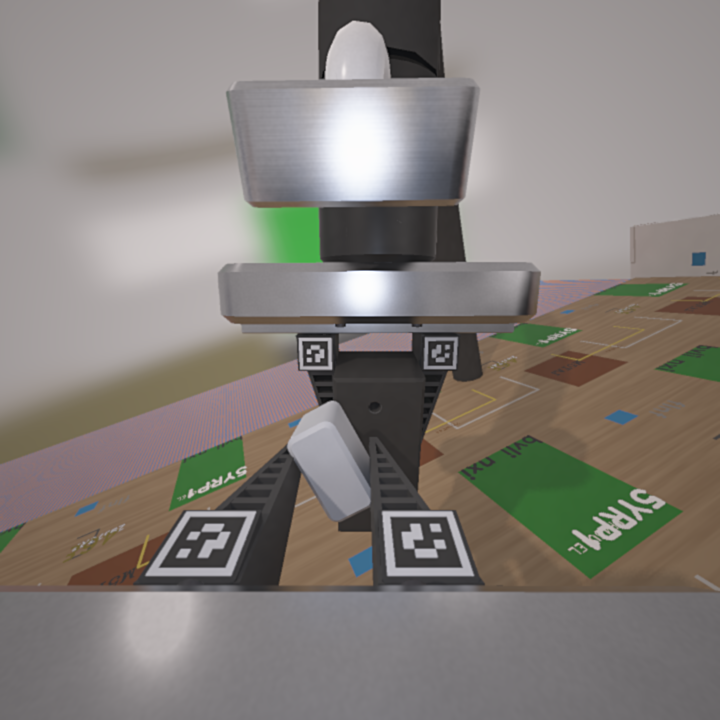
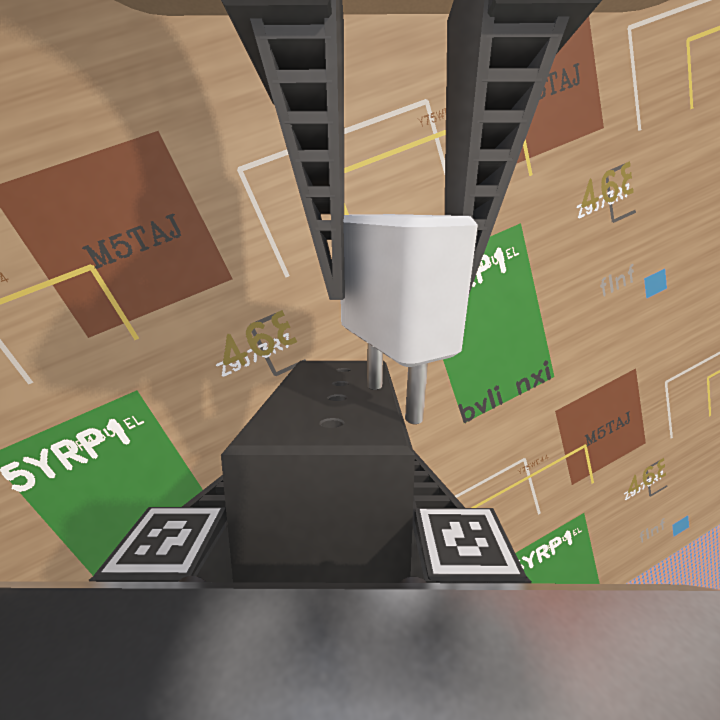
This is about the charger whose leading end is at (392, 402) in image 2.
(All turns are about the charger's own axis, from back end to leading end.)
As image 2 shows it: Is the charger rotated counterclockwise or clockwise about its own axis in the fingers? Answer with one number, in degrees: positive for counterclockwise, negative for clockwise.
28

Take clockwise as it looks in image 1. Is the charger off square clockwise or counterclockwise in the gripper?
counterclockwise

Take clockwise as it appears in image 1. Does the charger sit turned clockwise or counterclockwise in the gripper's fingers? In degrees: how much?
28° counterclockwise
